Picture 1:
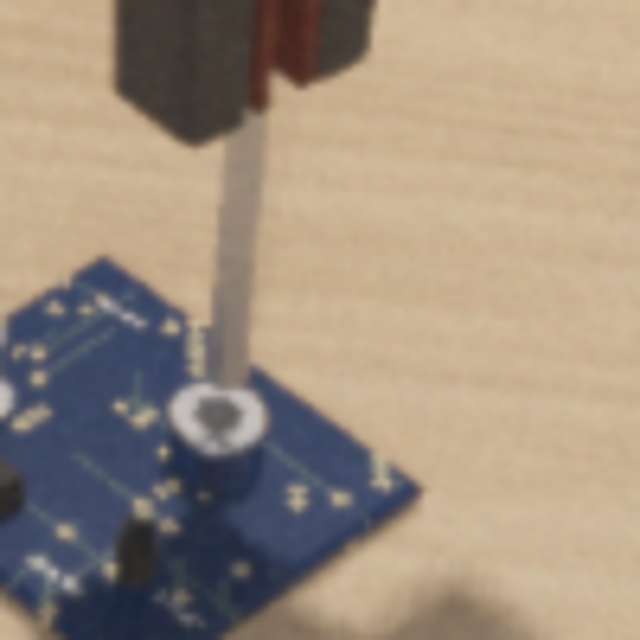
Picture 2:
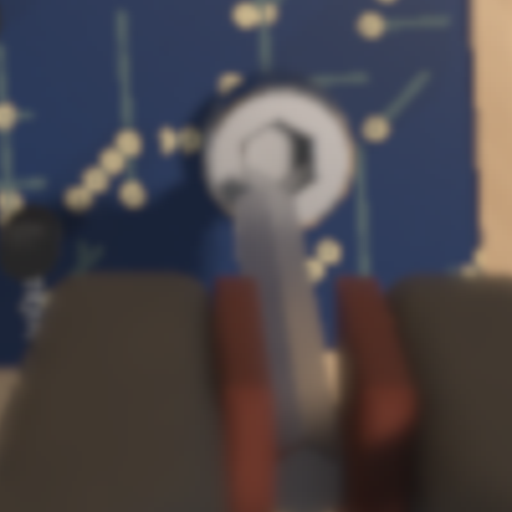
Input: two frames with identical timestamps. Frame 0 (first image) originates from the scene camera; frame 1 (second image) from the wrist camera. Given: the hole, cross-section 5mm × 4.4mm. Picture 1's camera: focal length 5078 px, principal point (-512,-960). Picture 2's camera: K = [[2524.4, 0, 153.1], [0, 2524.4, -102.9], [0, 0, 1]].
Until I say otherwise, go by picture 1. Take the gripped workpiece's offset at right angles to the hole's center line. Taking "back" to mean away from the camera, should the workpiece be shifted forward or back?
back
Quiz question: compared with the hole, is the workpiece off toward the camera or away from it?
Toward it
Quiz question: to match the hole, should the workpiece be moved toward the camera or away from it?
Away from it
